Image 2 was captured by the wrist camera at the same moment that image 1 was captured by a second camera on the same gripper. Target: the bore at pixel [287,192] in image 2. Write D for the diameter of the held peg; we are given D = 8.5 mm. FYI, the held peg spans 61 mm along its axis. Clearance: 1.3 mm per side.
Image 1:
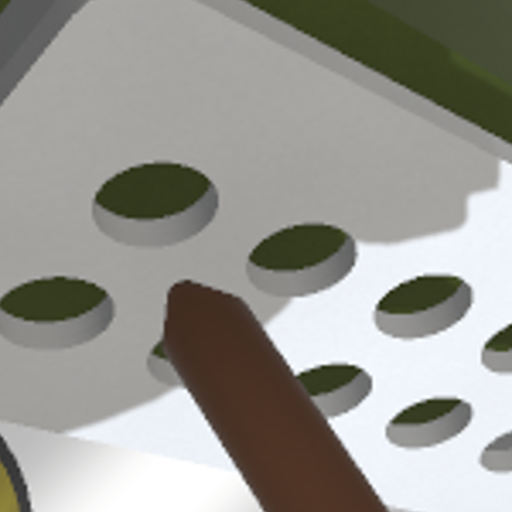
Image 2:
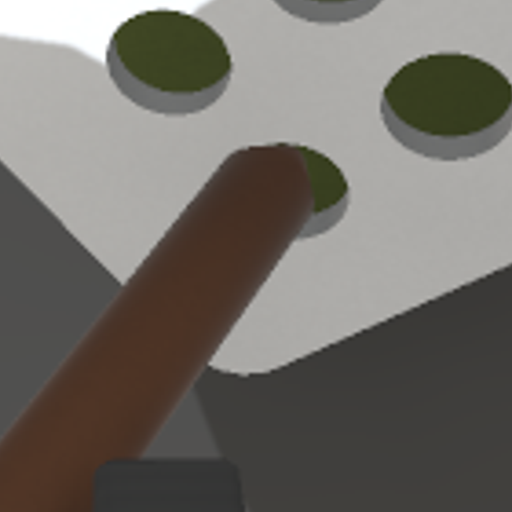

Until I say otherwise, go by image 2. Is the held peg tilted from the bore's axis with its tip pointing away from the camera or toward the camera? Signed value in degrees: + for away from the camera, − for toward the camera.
0
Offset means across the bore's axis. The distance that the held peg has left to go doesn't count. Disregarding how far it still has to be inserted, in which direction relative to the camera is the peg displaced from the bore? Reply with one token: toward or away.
toward
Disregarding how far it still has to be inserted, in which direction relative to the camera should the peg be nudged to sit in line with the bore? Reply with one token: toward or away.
away
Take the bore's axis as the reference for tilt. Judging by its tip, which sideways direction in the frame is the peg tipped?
Right
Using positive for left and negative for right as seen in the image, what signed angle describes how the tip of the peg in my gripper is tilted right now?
-17°
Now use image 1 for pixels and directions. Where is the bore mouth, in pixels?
[156, 206]
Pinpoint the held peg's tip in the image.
[181, 291]
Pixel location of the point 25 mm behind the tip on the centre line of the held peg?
[313, 492]
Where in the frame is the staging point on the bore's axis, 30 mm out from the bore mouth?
[211, 493]
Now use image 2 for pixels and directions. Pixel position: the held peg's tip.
[289, 158]
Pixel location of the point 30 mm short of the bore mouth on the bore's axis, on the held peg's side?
[246, 436]
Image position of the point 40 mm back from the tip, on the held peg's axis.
[58, 466]
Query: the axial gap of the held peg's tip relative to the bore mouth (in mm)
4.3 mm
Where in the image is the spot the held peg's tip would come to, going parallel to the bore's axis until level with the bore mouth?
[294, 129]
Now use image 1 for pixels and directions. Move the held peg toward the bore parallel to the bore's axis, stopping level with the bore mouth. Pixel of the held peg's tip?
[174, 256]
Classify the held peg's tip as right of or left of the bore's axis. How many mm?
right, 0.7 mm
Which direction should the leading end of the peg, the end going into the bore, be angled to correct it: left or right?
right
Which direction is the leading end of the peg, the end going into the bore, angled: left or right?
left
